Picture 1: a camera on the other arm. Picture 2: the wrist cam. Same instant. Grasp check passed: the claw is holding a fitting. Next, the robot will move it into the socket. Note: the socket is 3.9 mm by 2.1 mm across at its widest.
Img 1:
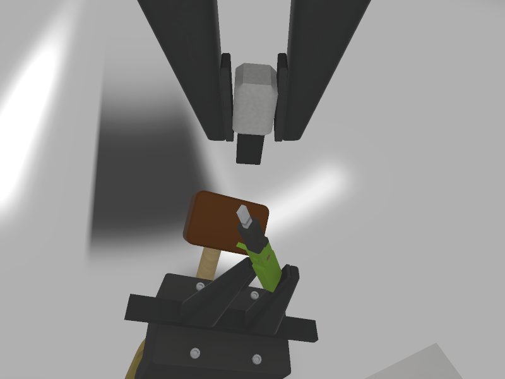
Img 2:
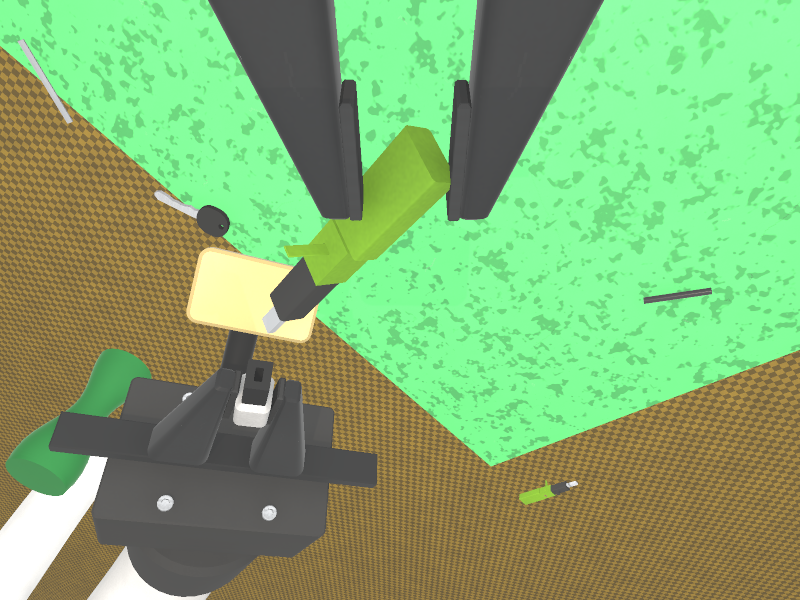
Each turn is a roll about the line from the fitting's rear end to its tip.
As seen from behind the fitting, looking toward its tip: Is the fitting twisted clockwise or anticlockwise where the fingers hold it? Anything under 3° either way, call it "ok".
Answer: Anticlockwise
